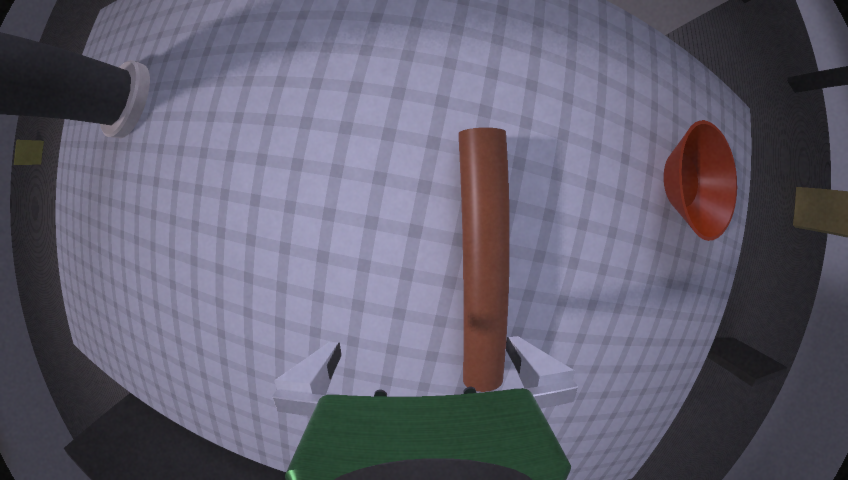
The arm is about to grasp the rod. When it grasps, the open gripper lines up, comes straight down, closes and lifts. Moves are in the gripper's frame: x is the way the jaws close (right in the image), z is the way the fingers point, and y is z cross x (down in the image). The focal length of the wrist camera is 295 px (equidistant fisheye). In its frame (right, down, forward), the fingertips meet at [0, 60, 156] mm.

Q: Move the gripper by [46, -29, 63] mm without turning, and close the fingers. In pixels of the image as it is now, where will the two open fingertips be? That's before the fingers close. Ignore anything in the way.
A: [419, 270] and [542, 264]

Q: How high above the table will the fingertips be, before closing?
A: 7 mm

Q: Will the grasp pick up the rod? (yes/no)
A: yes
